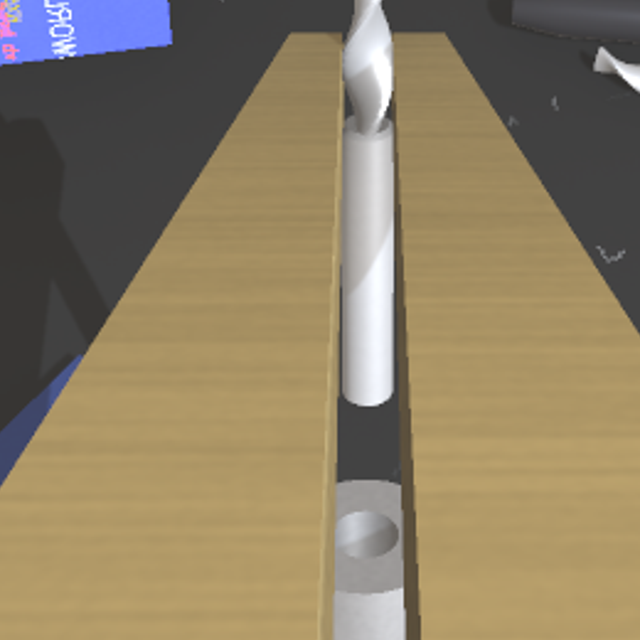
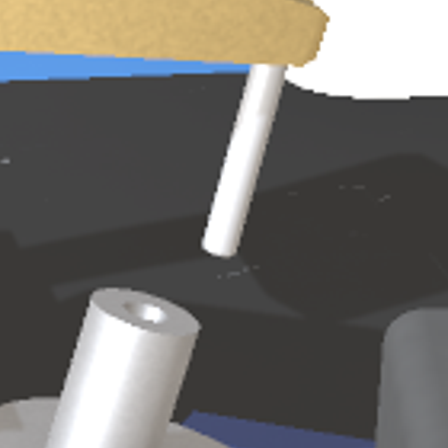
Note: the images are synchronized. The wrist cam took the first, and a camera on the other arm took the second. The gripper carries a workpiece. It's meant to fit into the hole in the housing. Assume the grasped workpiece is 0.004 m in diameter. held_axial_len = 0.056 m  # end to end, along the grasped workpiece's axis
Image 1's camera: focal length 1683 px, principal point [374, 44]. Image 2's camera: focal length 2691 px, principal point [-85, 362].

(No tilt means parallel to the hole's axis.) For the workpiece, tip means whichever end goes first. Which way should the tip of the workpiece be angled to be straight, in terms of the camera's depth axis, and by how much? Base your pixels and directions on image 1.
Toward the camera, 2°
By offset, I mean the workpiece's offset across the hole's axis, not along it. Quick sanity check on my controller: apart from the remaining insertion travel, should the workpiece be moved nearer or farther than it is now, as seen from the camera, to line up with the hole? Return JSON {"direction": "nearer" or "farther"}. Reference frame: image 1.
{"direction": "nearer"}
